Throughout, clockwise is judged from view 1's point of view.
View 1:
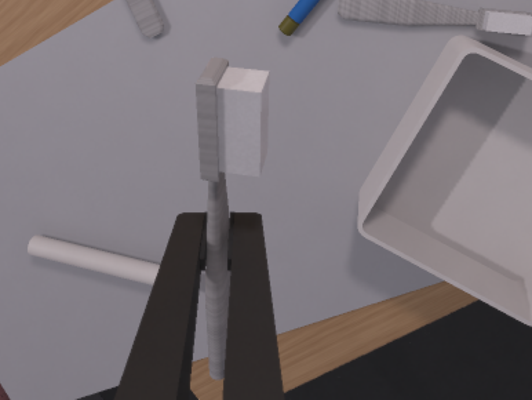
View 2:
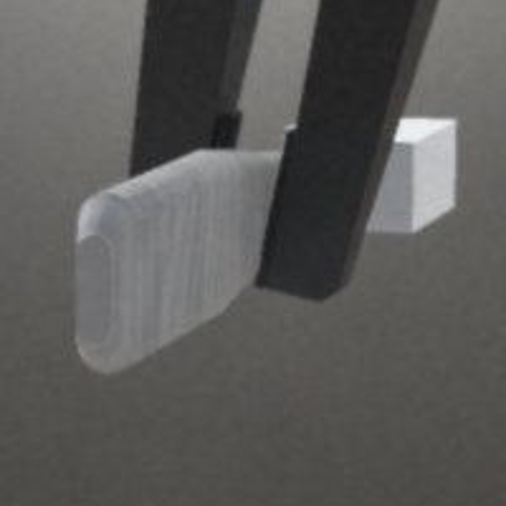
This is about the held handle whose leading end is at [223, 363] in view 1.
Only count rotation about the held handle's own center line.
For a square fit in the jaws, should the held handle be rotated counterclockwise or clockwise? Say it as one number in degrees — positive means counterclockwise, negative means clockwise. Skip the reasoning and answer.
11
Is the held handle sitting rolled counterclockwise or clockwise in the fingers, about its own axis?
clockwise
